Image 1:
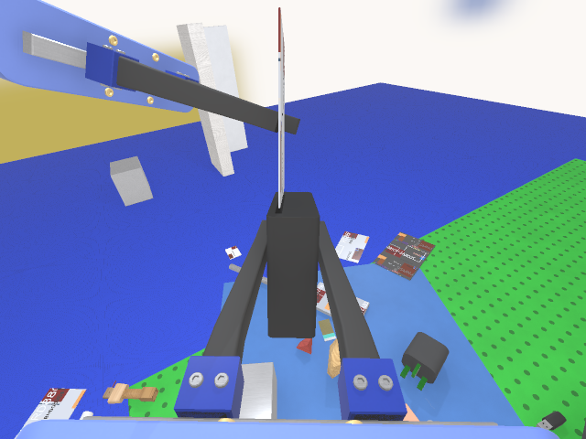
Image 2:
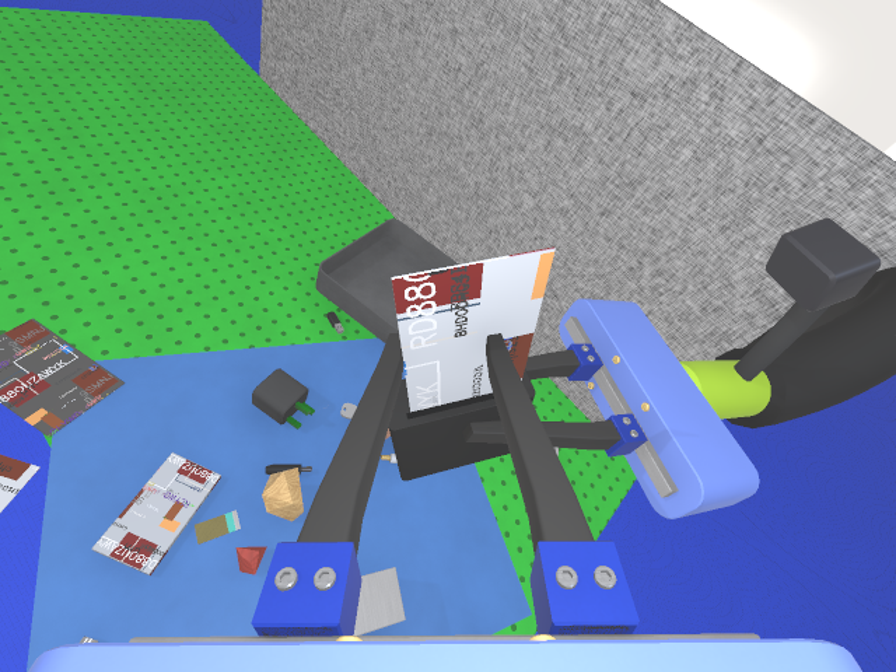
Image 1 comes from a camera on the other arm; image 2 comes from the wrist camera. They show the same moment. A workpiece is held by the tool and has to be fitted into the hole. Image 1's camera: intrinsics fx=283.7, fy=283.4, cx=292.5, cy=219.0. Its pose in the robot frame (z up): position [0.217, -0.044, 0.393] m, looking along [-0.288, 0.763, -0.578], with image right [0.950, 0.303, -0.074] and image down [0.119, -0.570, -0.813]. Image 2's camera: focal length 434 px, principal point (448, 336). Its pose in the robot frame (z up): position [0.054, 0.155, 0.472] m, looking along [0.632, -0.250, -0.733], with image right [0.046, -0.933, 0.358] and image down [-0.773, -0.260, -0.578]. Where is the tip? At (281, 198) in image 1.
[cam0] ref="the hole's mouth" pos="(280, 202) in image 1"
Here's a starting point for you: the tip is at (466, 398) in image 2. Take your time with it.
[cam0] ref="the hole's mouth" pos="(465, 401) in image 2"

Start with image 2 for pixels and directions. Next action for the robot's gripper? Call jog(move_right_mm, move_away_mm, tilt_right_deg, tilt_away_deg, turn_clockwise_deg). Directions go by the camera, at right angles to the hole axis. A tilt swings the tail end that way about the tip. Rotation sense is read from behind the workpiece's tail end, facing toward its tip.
jog(-0.5, -0.6, 0, 0, 0)
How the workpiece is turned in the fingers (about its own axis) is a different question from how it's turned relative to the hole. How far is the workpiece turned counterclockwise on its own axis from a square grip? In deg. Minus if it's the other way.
15
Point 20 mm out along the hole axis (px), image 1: (281, 168)
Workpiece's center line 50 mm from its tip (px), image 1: (281, 107)
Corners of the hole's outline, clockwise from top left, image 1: (280, 193), (285, 194), (281, 213), (275, 213)
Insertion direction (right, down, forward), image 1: [-0.01, 0.97, 0.26]
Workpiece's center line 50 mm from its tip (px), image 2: (471, 332)
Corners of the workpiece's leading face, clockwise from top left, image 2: (413, 409), (517, 385), (517, 386), (413, 411)
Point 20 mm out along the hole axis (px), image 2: (466, 379)
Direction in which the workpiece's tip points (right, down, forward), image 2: [0.00, 0.61, 0.79]
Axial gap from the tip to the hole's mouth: 3 mm
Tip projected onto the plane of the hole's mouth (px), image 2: (466, 400)
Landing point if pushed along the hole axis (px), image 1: (281, 202)
